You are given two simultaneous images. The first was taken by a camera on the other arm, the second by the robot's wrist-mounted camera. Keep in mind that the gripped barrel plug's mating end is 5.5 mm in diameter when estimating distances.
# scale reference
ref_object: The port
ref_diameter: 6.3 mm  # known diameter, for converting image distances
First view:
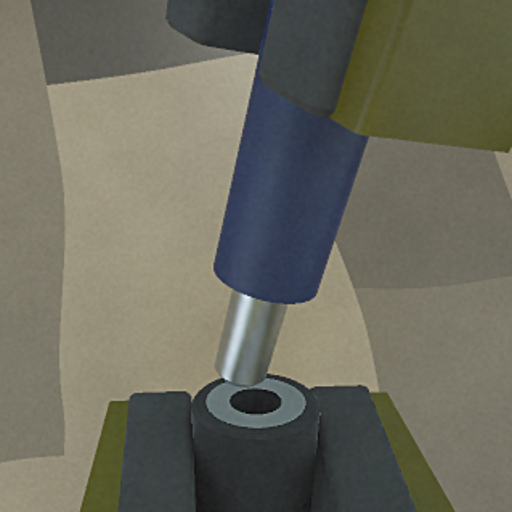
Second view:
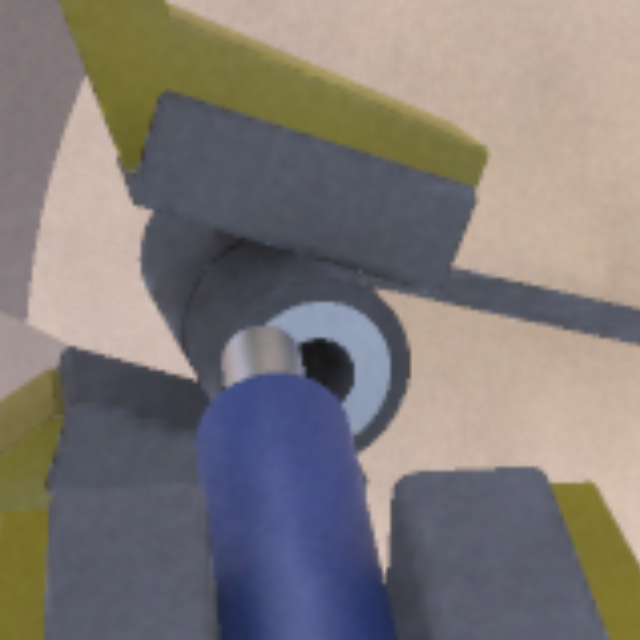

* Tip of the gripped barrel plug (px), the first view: (238, 376)
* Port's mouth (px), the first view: (255, 401)
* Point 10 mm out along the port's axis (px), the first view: (257, 322)
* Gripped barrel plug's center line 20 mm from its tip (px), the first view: (292, 177)
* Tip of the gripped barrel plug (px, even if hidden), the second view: (260, 354)
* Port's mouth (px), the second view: (315, 378)
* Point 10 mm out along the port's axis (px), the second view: (352, 427)
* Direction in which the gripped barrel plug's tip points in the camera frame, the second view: [-0.05, -0.64, 0.77]
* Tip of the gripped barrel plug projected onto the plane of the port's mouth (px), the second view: (237, 322)
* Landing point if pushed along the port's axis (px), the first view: (237, 435)
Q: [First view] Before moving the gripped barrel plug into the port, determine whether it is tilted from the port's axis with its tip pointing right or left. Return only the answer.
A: Left
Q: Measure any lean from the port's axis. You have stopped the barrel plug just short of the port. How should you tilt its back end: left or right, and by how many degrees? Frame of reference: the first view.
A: Left, 13°
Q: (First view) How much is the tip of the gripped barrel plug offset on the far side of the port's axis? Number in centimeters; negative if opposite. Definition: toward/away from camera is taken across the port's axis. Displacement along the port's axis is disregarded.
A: -0.74
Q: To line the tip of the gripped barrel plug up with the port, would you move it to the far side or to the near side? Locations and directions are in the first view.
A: Far side
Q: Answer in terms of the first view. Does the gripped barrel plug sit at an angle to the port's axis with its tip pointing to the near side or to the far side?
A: Far side
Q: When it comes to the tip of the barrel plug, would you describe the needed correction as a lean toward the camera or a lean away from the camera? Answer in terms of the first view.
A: Toward
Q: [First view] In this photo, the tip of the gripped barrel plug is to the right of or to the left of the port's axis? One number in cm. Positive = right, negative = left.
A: -0.20
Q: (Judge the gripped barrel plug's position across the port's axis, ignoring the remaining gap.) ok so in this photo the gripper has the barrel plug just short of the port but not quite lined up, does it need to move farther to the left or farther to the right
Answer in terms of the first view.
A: farther to the right
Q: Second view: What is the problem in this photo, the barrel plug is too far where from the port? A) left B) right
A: A
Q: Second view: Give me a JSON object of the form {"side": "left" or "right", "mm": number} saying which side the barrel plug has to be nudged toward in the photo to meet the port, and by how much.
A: {"side": "right", "mm": 6.0}
